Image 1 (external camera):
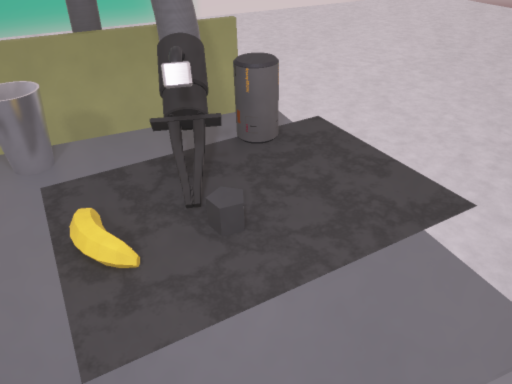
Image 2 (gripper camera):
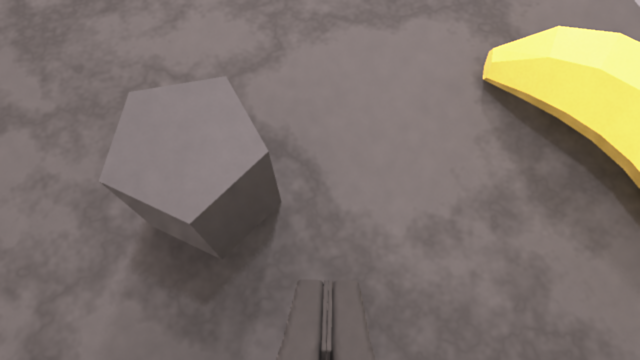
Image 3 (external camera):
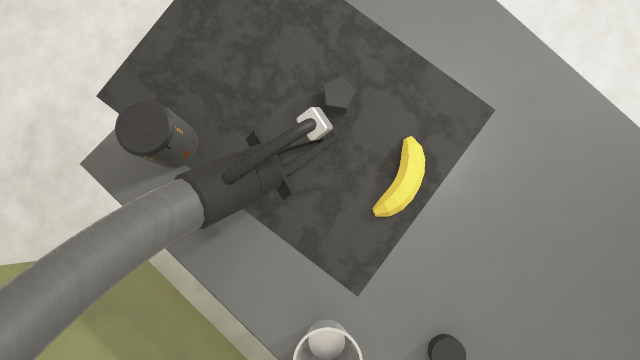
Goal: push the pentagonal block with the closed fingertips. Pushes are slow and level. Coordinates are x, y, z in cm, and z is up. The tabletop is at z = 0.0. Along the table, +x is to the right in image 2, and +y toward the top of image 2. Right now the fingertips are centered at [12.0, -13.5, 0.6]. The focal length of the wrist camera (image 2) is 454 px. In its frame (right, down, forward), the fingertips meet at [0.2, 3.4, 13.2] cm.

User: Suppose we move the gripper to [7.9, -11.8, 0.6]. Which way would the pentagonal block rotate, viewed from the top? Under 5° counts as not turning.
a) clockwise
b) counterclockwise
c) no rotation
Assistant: a

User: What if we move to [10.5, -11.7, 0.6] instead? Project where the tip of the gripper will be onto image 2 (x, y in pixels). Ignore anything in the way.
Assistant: [281, 236]
